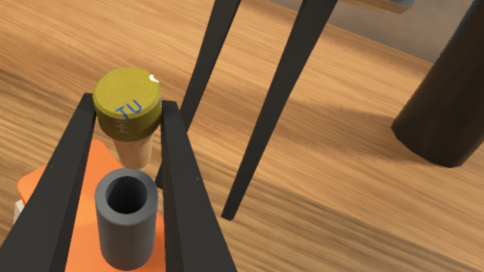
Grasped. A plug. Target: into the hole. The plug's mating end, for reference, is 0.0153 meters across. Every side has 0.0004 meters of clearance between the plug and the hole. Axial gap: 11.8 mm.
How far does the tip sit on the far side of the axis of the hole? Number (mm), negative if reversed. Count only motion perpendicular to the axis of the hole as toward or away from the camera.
9

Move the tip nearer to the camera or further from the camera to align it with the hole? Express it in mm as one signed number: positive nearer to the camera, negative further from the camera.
9

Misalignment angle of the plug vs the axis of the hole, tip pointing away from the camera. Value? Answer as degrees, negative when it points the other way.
3

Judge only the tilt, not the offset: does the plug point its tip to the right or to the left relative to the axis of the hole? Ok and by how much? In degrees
Right, 5°

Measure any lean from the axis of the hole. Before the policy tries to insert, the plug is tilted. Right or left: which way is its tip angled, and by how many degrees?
Right, 5 degrees

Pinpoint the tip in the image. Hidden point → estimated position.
[135, 155]

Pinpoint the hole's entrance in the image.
[126, 194]

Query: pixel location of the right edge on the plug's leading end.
[151, 155]

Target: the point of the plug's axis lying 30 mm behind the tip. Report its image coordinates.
[128, 105]

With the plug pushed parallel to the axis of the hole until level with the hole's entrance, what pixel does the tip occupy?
[135, 173]

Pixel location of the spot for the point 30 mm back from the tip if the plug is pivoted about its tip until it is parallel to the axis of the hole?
[136, 102]

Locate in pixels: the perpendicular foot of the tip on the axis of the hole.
[126, 177]

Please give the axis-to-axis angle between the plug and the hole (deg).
6°
